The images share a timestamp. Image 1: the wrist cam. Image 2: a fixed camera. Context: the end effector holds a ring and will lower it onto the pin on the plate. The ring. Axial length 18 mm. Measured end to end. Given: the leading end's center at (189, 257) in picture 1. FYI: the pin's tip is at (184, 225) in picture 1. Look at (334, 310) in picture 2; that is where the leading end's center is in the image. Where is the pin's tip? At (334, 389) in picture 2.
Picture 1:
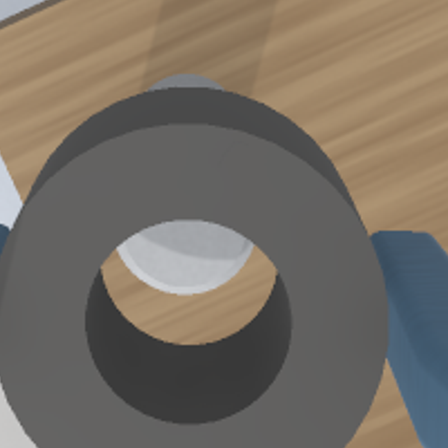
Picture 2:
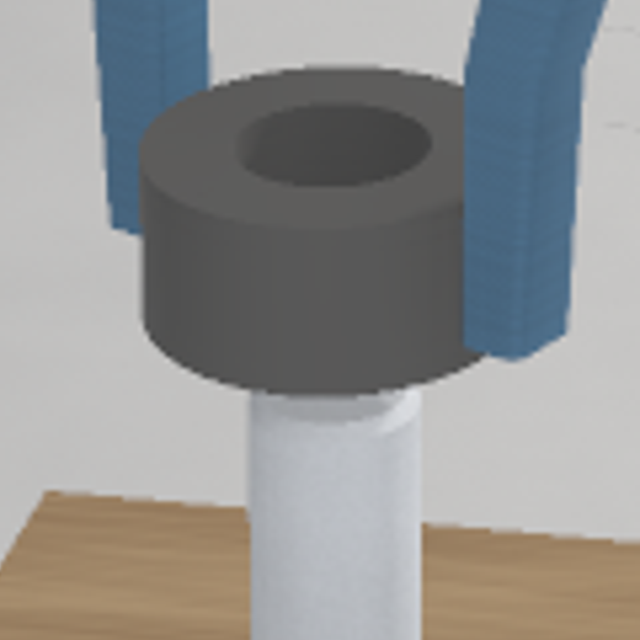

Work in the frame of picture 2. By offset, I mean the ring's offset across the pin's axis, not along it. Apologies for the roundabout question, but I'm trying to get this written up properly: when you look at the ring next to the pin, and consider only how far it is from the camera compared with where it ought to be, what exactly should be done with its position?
Move it closer to the camera
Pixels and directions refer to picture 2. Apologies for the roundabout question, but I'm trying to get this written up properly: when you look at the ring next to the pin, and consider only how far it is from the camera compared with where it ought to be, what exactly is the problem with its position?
It's too far from the camera
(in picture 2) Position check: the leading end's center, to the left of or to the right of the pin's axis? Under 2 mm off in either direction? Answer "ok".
ok
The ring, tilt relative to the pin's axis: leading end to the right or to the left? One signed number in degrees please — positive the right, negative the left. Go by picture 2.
0
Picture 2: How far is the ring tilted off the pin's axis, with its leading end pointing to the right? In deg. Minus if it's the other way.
0
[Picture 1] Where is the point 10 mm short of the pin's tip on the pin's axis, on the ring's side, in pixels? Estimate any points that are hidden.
(183, 255)
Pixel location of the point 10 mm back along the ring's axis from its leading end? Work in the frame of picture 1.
(188, 291)
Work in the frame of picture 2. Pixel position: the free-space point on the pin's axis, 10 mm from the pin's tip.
(333, 296)
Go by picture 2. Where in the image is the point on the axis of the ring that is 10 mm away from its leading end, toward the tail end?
(333, 216)
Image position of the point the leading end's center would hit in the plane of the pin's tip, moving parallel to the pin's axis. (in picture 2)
(334, 384)
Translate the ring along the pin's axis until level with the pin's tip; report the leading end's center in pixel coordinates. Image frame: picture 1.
(189, 232)
